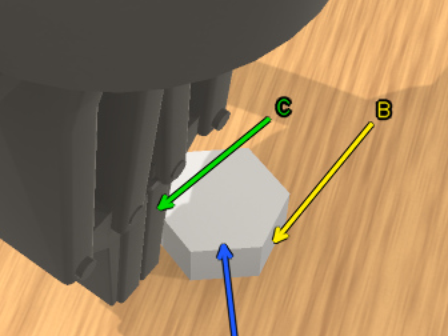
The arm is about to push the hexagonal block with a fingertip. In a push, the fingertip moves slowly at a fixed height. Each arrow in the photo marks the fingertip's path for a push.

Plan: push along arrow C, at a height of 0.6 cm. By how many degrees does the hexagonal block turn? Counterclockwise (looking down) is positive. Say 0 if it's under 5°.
52
